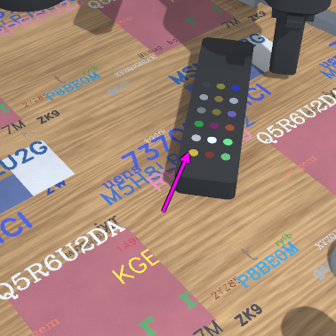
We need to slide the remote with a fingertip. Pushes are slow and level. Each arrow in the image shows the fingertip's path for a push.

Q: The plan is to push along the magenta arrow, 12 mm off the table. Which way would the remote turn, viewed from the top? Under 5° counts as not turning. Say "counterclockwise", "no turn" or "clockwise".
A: no turn
